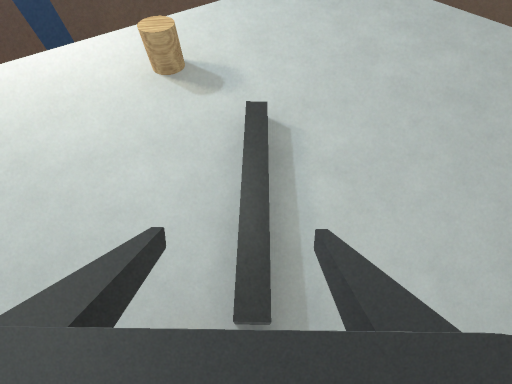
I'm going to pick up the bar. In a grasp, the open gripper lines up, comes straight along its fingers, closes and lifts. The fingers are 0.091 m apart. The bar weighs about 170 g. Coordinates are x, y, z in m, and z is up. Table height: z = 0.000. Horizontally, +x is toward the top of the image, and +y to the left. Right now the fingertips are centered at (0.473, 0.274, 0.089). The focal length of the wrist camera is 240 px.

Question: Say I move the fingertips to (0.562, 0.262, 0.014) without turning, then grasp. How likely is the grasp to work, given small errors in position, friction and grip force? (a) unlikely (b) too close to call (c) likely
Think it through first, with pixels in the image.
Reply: Open fingertips: (215, 186) and (299, 187)
Their height above the table: 0.014 m
Way in: clear.
The fingers overlap it by 0.027 m from their tips.
Width at the pads: 0.028 m
Once gripped, the pads press on it head-on.
Weight: about 170 g
Center of mass: (255, 187)
The pads can hold that.
Answer: c

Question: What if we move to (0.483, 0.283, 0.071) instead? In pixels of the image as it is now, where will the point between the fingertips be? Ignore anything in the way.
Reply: (229, 234)

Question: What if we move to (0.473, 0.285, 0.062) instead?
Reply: (226, 252)

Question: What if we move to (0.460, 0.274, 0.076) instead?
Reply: (240, 264)

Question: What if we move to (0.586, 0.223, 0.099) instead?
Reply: (305, 105)
